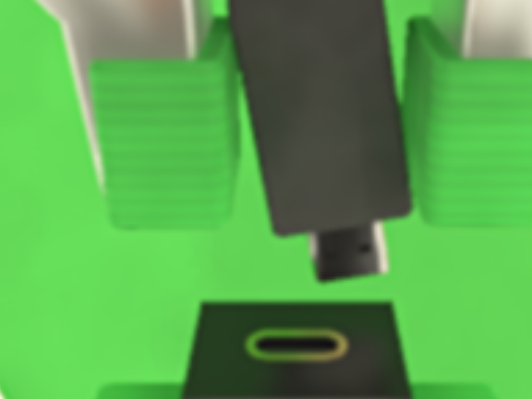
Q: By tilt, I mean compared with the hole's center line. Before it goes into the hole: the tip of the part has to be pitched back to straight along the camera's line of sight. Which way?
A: Away from the lens
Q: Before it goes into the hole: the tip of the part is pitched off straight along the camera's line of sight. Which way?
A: Toward the lens
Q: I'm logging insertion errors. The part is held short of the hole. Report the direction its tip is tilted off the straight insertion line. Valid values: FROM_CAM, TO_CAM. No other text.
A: TO_CAM
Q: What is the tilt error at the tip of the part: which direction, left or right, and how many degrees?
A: Right, 11°
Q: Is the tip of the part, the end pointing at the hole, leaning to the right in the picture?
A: Yes
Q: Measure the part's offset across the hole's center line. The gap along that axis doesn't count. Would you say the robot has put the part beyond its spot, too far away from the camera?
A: Yes
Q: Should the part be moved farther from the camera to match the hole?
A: No
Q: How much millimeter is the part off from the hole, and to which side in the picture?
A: 5.7 mm to the right
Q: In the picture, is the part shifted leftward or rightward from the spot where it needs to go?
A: It's shifted rightward.
